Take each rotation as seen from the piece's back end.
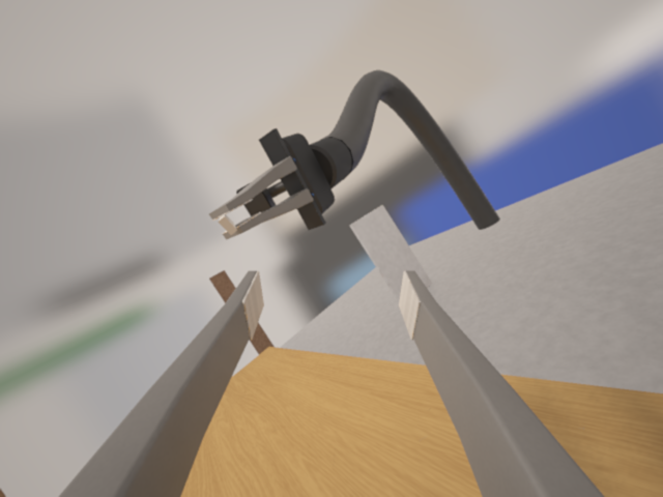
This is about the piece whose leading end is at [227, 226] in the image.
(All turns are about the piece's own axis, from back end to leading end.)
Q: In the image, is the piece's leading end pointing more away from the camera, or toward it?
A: toward

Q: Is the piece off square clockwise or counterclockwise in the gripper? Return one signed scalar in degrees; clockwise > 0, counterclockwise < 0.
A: 11
